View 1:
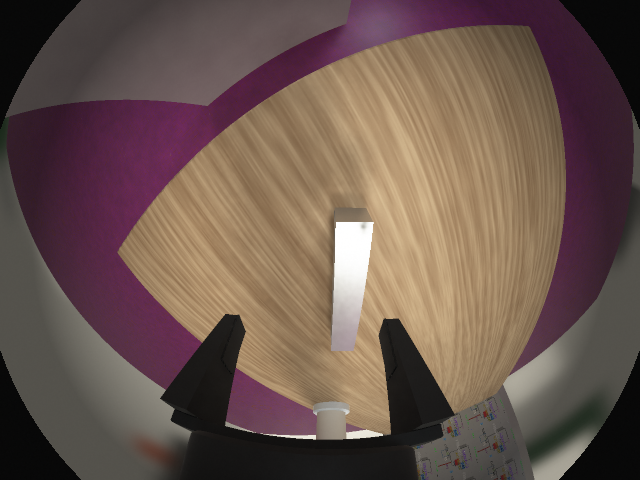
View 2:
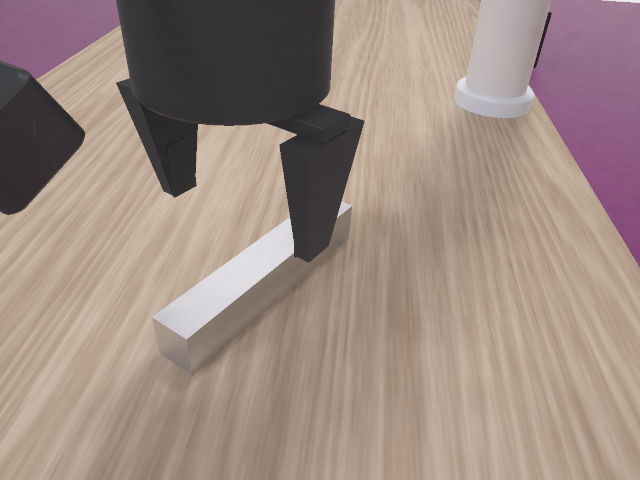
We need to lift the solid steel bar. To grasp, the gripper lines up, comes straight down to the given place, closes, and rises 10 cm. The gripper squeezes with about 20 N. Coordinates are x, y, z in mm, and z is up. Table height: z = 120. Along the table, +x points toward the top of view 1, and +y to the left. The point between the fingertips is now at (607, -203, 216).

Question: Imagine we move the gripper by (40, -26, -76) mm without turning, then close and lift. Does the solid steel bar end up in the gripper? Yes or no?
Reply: No

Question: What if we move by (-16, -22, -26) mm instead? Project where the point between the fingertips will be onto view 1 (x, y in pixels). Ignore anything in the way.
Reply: (346, 312)

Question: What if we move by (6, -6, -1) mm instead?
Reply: (322, 320)

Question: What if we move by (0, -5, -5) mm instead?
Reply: (320, 321)

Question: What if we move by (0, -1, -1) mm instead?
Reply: (313, 327)
